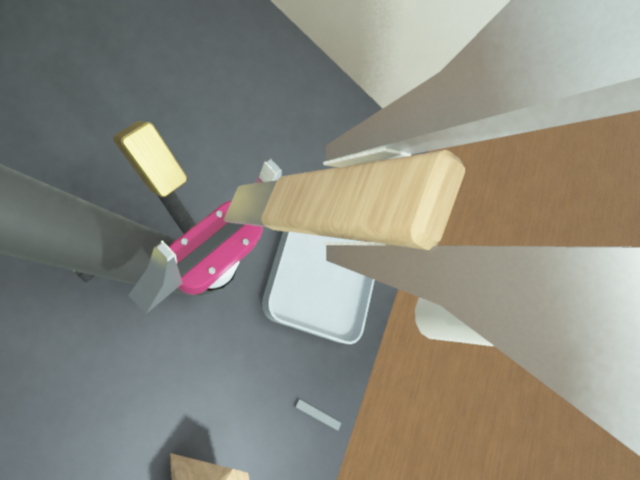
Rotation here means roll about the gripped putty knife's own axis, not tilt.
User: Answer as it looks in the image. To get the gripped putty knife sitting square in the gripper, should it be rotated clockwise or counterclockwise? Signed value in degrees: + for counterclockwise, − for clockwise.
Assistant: 22
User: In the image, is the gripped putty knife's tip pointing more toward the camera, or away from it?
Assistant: away
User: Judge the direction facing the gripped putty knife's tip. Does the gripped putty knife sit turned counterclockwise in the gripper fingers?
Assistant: yes
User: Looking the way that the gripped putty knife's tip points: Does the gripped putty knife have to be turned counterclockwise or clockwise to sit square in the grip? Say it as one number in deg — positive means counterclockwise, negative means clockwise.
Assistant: 22
